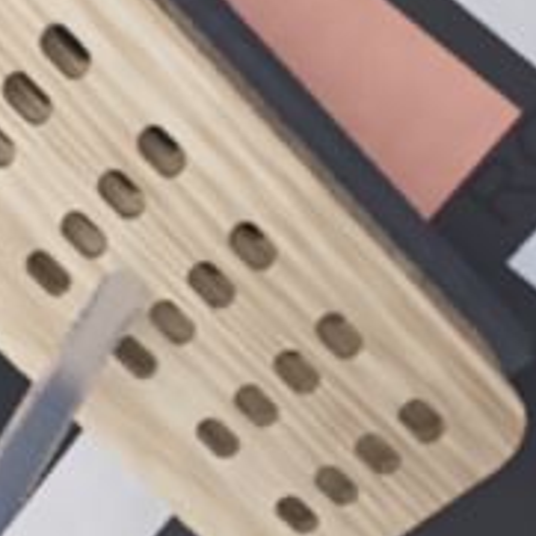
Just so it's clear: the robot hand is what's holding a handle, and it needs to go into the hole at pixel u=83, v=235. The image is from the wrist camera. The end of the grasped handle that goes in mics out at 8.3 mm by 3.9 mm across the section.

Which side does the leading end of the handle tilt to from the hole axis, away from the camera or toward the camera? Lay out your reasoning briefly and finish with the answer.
Leading end at (127, 280)
50 mm back along its center line: (25, 448)
If it were straight, that would be at (107, 386)
The difference has a component of 84.9 px away from the camera
At about 6.66 px/mm, that's 84.9 / 6.66 = 12.7 mm
Its tail end leans asin(12.7 / 50) = 15° that way, so its leading end points toward the camera
Answer: Toward
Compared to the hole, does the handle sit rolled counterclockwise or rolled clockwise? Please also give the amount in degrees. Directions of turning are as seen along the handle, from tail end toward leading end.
5 deg counterclockwise
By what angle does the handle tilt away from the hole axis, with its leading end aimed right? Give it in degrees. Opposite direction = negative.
+11
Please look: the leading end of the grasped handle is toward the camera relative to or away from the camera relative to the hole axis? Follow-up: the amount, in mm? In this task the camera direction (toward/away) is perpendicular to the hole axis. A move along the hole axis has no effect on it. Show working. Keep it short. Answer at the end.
Leading end at (127, 280), hole at (83, 235)
Gap along the axis ≈ 0.9 mm
Pushed straight in, it lands at (127, 278)
Its miss has a component of 34.5 px away from the camera
Scale that way ≈ 6.11 px/mm
Offset = 34.5 / 6.11 = 5.6 mm
Answer: 5.6 mm away
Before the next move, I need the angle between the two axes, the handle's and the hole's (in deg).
18
